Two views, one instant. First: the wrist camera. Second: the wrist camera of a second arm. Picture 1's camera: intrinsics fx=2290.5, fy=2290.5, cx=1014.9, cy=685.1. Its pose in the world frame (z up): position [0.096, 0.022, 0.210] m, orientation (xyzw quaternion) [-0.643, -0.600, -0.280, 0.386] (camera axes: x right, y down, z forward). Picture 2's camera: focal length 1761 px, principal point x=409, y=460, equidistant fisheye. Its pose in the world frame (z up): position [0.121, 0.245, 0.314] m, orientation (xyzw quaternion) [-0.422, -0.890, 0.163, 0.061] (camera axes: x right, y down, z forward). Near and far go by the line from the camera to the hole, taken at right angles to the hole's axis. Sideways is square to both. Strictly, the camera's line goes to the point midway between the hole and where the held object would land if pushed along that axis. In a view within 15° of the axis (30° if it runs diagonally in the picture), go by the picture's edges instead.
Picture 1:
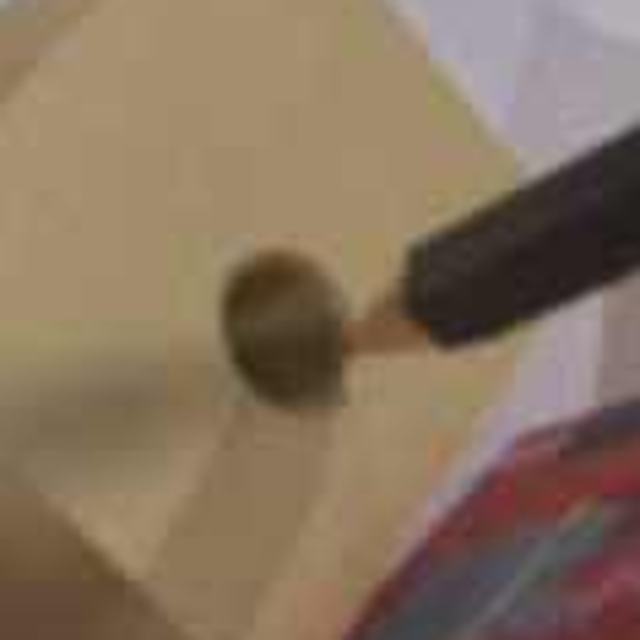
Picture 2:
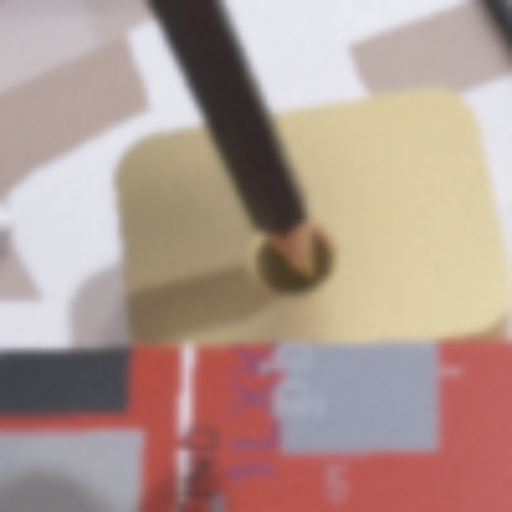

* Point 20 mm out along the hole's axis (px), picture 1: x=462, y=271
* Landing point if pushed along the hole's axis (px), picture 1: x=335, y=352
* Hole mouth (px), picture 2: x=292, y=257

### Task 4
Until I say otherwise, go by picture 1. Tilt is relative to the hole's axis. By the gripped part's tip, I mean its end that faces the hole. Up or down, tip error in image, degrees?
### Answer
Down 4°
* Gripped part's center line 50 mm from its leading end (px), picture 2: x=221, y=80
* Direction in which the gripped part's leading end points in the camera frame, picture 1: [-0.70, 0.15, 0.70]
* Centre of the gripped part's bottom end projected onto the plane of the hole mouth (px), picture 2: x=308, y=276

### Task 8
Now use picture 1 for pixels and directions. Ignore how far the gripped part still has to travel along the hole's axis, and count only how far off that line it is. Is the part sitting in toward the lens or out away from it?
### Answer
out

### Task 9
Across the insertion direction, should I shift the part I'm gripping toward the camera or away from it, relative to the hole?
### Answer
I should shift it toward the camera.
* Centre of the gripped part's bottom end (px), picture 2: x=308, y=275
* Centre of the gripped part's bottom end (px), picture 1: x=337, y=352
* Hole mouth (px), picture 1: x=293, y=334

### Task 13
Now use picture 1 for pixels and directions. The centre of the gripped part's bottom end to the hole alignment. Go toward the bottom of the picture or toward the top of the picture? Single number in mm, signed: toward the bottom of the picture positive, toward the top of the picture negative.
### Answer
-2.5
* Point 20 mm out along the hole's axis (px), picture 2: x=280, y=197

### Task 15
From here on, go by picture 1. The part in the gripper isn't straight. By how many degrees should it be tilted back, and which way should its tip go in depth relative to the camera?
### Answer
11°, tip toward the camera

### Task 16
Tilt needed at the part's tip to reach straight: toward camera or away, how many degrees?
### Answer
Toward, 11°

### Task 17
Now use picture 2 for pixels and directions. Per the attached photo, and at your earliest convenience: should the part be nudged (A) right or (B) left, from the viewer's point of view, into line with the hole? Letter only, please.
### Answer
B

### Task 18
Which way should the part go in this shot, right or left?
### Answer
It should go left.

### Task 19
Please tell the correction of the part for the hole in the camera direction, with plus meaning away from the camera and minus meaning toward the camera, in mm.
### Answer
+3.8 mm

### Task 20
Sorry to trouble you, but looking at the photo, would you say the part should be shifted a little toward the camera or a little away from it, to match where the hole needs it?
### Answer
away

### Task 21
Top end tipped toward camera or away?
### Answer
away
